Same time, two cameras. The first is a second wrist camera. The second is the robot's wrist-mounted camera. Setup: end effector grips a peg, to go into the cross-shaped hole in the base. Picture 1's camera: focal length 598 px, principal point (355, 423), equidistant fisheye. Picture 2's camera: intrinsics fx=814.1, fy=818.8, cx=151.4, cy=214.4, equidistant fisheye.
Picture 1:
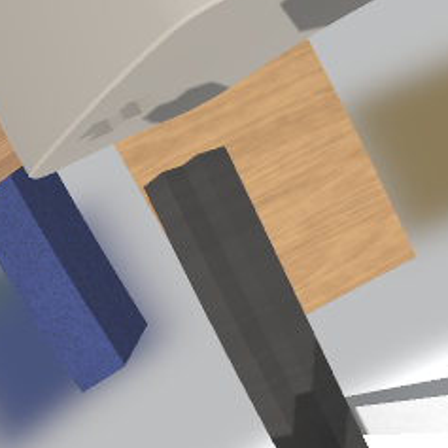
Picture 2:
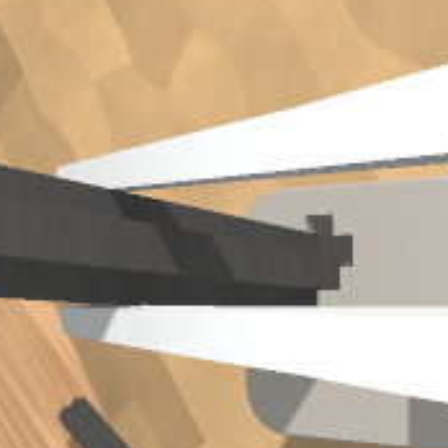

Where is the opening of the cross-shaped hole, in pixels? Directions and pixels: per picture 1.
(119, 118)
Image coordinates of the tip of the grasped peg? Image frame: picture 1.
(185, 167)
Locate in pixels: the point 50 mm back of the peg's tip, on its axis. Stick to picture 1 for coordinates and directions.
(314, 428)
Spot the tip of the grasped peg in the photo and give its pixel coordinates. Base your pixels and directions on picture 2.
(304, 274)
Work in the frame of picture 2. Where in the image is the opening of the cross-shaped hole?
(320, 251)
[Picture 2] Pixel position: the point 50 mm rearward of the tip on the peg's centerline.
(129, 251)
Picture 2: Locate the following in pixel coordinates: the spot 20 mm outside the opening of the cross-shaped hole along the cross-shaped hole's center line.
(266, 255)
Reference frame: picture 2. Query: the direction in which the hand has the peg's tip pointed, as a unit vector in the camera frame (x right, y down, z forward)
[0.62, 0.12, 0.77]
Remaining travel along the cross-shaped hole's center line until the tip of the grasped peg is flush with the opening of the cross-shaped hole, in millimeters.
13.2 mm
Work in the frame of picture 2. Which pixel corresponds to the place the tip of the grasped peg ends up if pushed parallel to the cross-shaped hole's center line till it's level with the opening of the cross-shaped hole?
(337, 270)
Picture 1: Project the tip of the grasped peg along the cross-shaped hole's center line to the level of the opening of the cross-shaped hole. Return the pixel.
(148, 100)
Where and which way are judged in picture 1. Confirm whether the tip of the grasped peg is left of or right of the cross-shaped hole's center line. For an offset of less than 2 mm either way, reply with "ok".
right
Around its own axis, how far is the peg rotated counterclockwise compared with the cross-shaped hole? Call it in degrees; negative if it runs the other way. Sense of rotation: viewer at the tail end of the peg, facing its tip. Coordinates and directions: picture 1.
+0.1
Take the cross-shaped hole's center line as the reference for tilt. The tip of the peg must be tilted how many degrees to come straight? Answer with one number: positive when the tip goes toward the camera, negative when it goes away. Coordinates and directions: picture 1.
+5.8°
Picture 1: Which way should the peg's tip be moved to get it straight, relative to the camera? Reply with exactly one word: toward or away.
toward
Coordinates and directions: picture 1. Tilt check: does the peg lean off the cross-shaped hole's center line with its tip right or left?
right
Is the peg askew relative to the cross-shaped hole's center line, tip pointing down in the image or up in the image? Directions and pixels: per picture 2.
down
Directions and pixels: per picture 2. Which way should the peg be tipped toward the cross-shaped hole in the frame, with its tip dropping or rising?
rising
